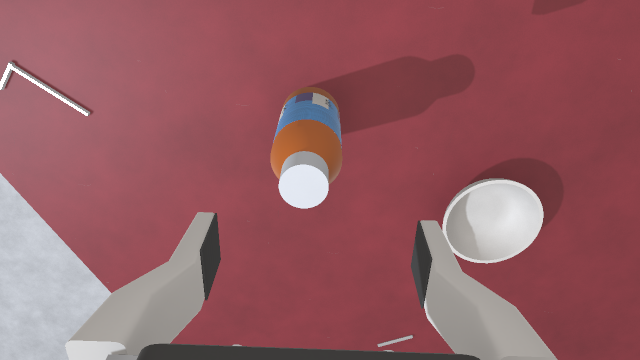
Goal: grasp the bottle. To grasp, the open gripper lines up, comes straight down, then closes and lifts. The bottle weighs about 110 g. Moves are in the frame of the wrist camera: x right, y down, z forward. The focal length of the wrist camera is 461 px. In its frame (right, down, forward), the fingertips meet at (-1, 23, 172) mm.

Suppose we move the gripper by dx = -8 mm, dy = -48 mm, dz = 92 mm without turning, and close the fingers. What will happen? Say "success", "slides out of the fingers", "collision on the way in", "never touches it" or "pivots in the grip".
slides out of the fingers
